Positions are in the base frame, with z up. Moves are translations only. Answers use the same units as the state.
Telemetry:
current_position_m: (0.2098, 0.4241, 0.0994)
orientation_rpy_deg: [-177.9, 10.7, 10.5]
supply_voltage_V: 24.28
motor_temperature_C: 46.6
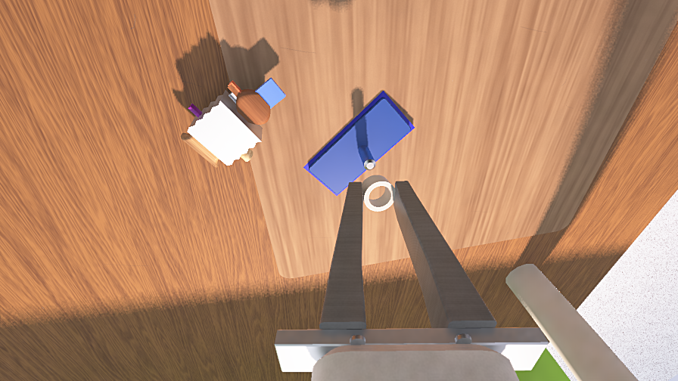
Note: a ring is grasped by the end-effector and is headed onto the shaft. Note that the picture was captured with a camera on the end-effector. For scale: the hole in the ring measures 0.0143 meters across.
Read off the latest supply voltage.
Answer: 24.28 V
